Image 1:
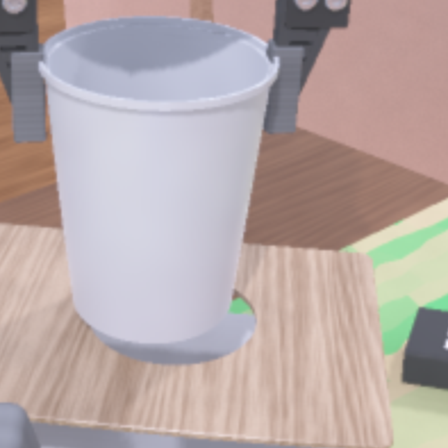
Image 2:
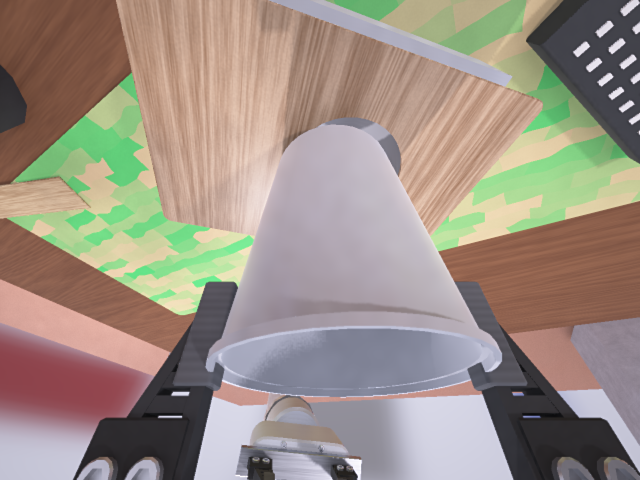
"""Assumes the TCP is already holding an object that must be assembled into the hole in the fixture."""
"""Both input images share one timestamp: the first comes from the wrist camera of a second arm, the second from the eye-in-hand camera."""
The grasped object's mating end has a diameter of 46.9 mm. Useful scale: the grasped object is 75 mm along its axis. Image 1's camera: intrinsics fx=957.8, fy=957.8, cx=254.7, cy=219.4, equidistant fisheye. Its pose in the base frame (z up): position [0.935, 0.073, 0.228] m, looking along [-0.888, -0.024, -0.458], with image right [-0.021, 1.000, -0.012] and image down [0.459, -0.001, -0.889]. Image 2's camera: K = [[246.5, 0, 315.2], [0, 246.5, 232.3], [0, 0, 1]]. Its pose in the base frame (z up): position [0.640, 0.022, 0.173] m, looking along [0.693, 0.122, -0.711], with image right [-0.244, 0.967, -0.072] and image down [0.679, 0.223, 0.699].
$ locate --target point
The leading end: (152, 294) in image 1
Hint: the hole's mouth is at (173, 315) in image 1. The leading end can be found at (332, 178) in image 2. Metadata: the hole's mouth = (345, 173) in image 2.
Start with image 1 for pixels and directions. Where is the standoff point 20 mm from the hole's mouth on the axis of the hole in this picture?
(174, 257)
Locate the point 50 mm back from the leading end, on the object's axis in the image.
(155, 142)
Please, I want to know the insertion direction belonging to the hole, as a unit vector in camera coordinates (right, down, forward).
[-0.07, 0.89, 0.46]
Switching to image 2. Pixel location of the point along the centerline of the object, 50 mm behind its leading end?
(340, 280)
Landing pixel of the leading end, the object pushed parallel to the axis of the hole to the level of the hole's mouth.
(331, 170)
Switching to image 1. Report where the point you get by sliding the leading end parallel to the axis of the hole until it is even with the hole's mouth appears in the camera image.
(151, 313)
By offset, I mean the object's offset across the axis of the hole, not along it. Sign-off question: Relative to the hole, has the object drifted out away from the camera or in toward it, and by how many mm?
Out away from the camera, 1 mm
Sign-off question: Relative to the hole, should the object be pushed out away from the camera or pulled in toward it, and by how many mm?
In toward the camera, 1 mm
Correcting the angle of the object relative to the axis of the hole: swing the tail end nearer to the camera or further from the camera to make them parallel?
Further
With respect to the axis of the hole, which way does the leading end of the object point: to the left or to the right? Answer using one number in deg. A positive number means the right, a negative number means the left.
0
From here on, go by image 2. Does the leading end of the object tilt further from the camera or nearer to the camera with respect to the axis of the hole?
Nearer
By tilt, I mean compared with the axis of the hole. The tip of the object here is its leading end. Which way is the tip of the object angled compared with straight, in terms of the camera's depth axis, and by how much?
Toward the camera, 3°
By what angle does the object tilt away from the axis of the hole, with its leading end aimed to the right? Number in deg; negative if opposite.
1
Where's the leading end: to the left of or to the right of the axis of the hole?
Left
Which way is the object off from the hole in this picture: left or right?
left
